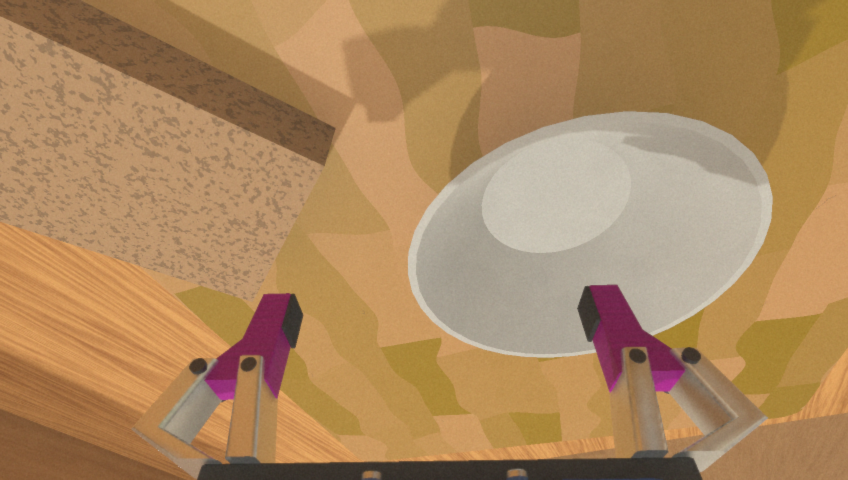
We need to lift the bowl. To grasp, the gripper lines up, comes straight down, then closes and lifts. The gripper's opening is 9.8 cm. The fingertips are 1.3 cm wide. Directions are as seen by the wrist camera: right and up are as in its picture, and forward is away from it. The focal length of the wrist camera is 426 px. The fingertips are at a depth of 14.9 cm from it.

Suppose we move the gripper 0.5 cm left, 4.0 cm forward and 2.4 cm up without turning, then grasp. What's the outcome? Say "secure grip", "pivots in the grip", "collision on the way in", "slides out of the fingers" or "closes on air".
pivots in the grip

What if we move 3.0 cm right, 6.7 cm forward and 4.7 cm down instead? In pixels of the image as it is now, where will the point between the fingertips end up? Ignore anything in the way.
(492, 374)

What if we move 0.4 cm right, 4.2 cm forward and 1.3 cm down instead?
(444, 317)

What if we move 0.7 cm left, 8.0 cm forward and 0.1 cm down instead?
(420, 281)

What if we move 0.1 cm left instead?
(434, 299)

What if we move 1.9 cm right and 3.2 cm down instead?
(491, 393)

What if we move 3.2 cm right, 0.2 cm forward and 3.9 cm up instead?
(528, 190)

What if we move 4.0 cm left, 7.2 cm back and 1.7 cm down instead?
(229, 453)

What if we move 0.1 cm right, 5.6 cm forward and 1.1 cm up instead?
(436, 260)
